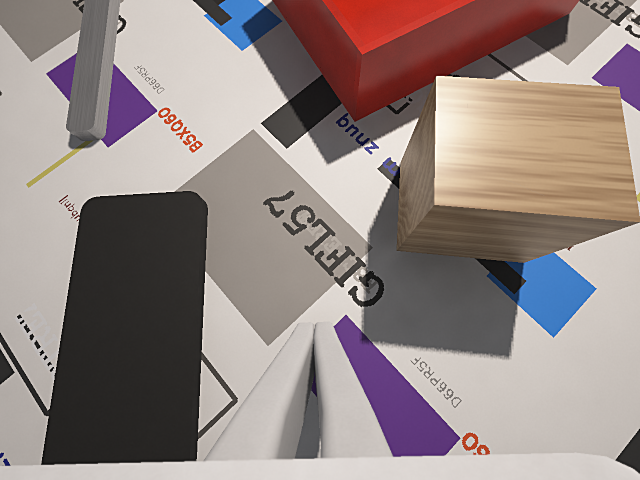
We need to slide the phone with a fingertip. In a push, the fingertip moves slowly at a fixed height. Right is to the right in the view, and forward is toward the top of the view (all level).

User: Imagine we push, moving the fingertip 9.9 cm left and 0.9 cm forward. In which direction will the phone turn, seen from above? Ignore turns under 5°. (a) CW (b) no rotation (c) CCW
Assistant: b

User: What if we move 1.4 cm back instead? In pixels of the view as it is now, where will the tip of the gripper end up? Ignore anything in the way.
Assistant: (315, 373)

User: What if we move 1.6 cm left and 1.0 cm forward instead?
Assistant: (282, 322)
